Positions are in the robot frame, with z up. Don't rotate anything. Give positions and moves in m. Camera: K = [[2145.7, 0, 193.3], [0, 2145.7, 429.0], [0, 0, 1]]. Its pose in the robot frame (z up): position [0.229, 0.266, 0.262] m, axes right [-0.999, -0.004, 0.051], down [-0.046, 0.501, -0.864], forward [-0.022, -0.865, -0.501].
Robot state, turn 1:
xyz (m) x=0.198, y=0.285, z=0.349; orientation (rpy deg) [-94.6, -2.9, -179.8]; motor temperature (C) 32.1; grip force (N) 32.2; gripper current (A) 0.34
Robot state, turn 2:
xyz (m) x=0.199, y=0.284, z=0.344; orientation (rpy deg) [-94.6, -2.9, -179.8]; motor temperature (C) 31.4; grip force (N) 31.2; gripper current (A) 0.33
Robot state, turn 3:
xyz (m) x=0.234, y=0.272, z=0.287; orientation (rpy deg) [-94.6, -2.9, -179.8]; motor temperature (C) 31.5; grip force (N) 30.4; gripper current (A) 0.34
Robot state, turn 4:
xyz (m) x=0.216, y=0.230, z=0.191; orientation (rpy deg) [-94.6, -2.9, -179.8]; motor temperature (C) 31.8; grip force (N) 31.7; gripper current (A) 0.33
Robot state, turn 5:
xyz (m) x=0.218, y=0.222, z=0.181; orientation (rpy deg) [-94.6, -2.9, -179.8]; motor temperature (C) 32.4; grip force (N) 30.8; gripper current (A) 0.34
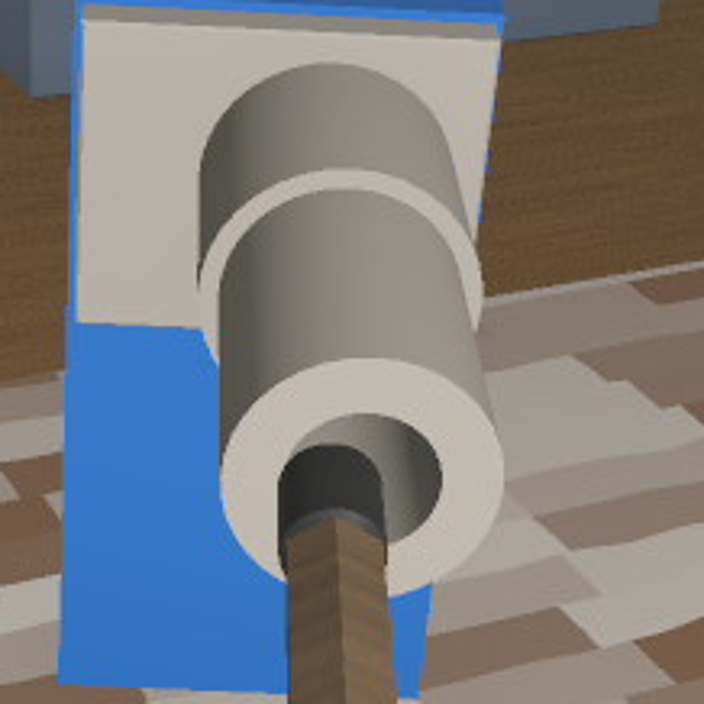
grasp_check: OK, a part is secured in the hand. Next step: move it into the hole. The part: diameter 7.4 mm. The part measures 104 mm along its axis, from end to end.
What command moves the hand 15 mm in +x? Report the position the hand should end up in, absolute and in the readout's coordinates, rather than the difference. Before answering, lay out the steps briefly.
Now at x=0.218, y=0.222, z=0.181
Move by x=0.015, y=0.000, z=0.000
x: 0.218 + 0.015 = 0.233
y: 0.222 + 0.000 = 0.222
z: 0.181 + 0.000 = 0.181
Answer: x=0.233, y=0.222, z=0.181
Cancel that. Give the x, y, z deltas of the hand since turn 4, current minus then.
x=0.002, y=-0.008, z=-0.010
